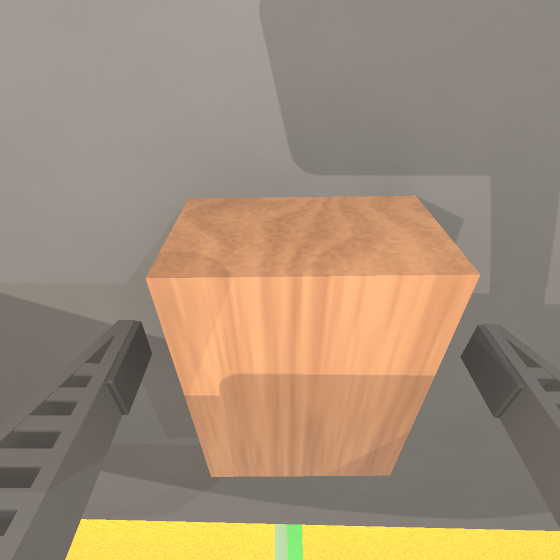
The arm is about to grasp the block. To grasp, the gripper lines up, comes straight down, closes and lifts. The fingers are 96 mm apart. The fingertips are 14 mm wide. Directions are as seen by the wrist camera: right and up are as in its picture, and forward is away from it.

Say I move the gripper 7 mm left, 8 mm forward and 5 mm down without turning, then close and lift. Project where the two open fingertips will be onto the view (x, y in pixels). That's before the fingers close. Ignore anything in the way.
[136, 347] and [431, 350]

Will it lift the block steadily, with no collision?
Yes.
